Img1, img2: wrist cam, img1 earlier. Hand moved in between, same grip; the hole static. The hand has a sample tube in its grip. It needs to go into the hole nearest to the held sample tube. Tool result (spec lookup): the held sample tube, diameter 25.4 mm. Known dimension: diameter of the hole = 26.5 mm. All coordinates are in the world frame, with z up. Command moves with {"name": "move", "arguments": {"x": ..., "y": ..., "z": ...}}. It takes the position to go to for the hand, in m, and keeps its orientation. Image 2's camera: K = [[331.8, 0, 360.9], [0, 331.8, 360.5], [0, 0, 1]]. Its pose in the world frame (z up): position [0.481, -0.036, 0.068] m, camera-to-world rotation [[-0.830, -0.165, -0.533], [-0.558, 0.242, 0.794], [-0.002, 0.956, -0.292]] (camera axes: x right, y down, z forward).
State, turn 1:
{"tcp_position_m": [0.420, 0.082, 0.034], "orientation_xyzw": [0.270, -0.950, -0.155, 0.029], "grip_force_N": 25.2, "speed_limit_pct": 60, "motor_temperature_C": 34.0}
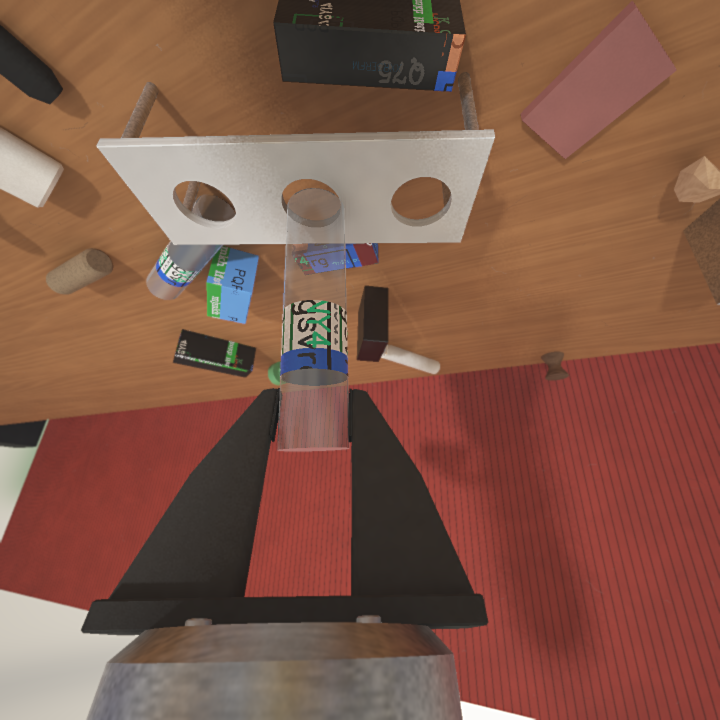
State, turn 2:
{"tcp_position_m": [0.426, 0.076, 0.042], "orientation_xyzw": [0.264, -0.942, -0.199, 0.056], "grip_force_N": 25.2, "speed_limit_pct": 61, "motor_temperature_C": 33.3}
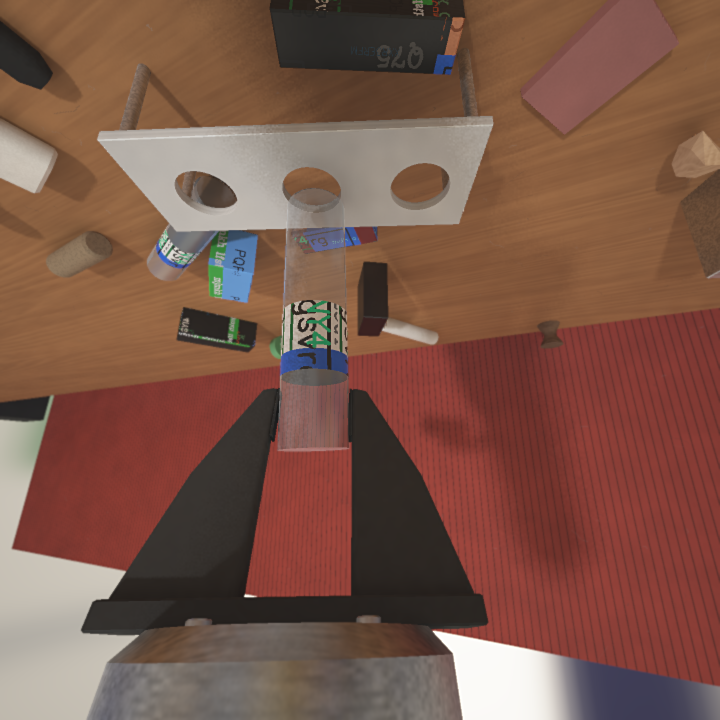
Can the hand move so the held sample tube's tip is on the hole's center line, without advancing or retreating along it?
{"name": "move", "arguments": {"x": 0.428, "y": 0.077, "z": 0.042}}

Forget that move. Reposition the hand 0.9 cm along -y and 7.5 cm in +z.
{"name": "move", "arguments": {"x": 0.426, "y": 0.067, "z": 0.117}}

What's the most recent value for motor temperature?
33.3 C
